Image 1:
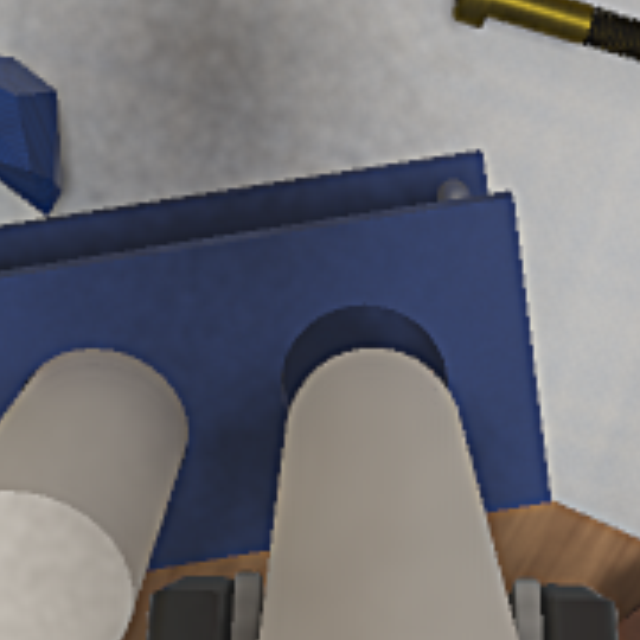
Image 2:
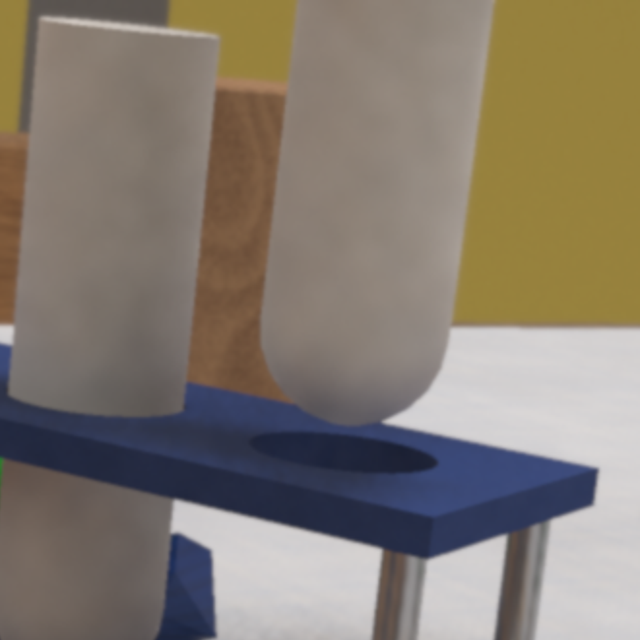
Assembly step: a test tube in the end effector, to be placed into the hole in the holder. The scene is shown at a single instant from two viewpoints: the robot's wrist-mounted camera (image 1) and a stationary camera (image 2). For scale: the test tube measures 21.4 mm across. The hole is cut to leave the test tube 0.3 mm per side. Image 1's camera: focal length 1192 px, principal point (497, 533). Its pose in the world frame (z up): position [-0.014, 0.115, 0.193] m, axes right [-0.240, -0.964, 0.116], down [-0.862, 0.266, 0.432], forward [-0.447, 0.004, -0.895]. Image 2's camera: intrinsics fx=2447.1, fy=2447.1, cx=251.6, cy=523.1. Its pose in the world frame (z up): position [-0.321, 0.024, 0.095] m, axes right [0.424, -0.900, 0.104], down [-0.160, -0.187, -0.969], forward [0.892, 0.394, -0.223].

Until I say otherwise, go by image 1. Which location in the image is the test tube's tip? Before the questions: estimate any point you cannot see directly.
(372, 408)
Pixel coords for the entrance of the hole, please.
(365, 386)
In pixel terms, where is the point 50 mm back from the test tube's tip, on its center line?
(384, 583)
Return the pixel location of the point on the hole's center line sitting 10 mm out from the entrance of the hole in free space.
(366, 412)
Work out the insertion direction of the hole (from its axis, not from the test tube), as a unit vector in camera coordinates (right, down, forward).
[-0.12, -0.43, 0.89]
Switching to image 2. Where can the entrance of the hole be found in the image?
(343, 451)
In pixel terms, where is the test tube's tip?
(343, 421)
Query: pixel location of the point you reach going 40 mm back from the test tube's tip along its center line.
(387, 67)
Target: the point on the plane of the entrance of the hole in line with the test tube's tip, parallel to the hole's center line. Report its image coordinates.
(339, 454)
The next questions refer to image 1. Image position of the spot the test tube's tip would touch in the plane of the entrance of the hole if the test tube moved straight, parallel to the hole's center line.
(372, 399)
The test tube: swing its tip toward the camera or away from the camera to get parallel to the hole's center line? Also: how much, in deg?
toward, 0.9 degrees
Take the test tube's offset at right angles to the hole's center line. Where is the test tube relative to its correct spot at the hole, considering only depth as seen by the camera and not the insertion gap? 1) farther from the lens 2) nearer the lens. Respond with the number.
1
